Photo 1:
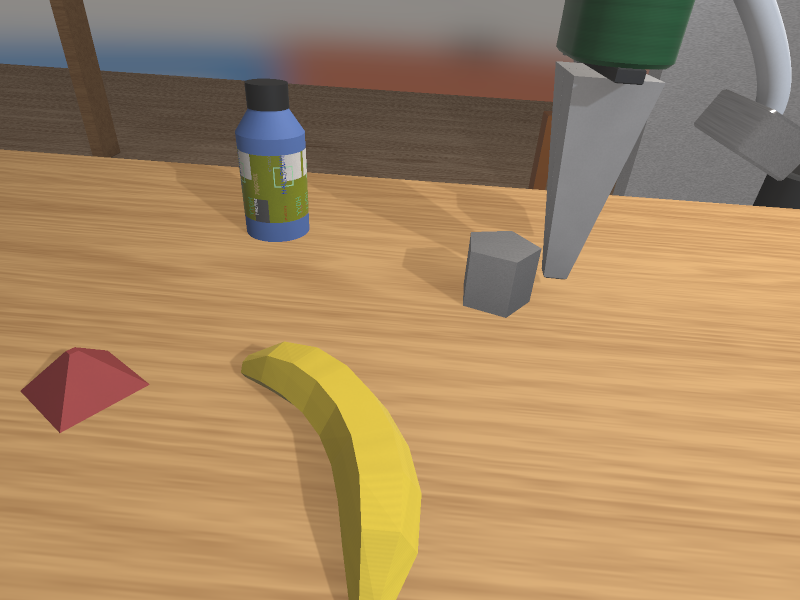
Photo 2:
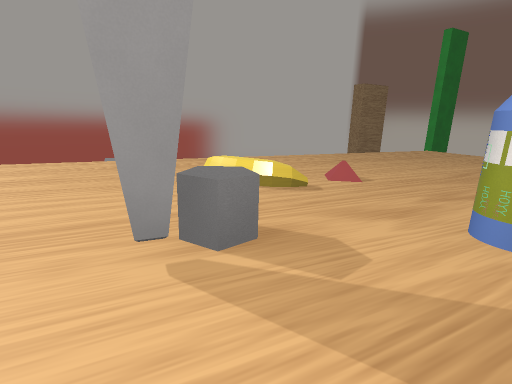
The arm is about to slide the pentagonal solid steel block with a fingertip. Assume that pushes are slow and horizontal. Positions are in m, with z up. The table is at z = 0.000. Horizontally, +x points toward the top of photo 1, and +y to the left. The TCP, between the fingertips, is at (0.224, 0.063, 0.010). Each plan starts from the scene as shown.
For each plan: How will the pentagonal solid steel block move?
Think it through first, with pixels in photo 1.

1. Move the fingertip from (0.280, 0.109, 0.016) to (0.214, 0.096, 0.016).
Center of mass: (497, 271)
Path: (473, 229) to (508, 275)
Looking along the push, its line passes 0.008 m left of the center of mass.
Pushing on the left turns it clockwise.
Answer: It slides, and turns clockwise by about 20° (seen from above).

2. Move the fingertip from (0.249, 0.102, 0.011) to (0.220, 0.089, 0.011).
Center of mass: (497, 271)
Path: (488, 254) to (515, 276)
Looking along the push, its line passes 0.016 m left of the center of mass.
Pushing on the left turns it clockwise.
Answer: It slides, and turns clockwise by about 35° (seen from above).

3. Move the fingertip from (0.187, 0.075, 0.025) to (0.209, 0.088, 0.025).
Center of mass: (497, 271)
Path: (555, 285) to (525, 265)
Looking along the push, its line passes 0.013 m right of the center of mass.
Pushing on the right turns it counterclockwise.
Answer: It slides, and turns counterclockwise by about 30° (seen from above).
